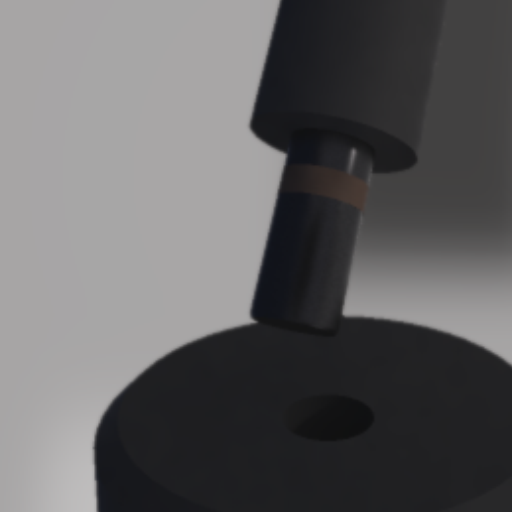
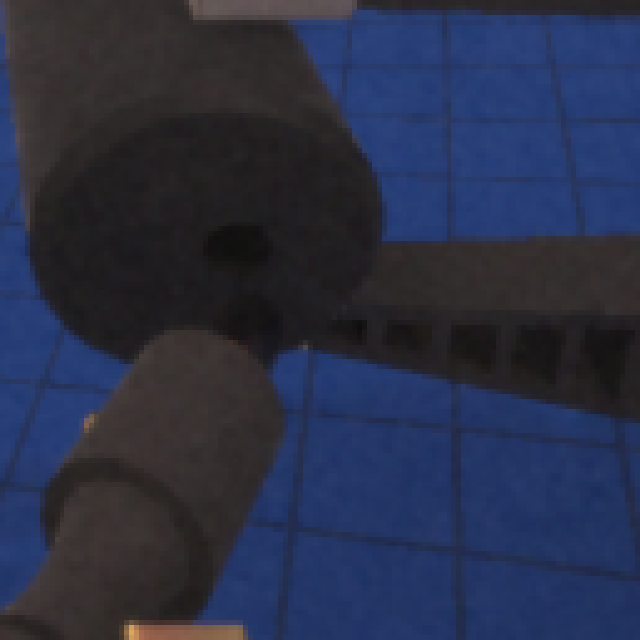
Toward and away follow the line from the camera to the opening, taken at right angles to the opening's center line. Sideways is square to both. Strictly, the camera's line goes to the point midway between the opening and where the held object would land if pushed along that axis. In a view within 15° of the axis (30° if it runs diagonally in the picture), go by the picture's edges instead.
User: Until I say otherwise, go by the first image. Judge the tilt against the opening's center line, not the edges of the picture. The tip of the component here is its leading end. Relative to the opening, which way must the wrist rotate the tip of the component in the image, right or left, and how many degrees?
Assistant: Right, 12 degrees
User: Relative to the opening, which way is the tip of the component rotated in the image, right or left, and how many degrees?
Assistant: Left, 12 degrees
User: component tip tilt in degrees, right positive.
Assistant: -12
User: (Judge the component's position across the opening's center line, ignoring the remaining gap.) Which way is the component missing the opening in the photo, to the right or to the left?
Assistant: It's missing it to the left.
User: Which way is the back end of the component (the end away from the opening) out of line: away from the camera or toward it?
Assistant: Away from the camera
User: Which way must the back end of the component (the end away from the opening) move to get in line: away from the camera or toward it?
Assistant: Toward it
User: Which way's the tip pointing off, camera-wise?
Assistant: Toward the camera.
